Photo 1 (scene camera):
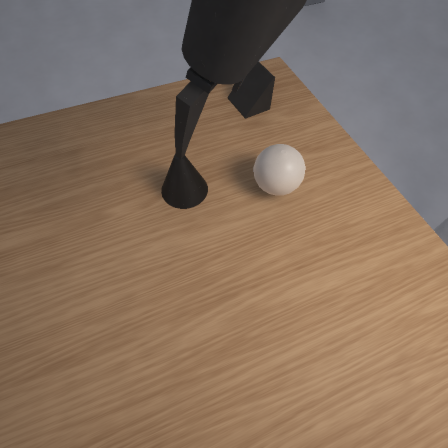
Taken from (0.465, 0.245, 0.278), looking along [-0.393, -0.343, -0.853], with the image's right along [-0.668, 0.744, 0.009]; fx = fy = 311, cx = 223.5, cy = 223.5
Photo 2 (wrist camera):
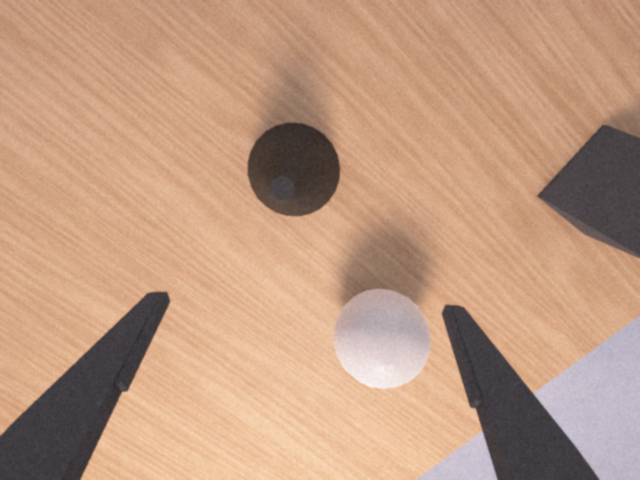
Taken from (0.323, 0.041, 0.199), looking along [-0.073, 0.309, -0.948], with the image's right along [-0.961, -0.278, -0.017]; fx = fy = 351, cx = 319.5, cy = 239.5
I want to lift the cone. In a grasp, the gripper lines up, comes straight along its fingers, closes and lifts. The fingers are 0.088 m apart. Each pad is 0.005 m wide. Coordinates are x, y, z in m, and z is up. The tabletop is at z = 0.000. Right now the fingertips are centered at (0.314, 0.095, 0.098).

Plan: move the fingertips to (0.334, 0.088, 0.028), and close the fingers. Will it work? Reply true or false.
false

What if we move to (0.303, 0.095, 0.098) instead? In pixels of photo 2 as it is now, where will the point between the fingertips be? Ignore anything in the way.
(338, 310)

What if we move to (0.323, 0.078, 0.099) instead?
(291, 247)

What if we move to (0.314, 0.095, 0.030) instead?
(313, 237)

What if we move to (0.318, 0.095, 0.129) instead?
(281, 361)
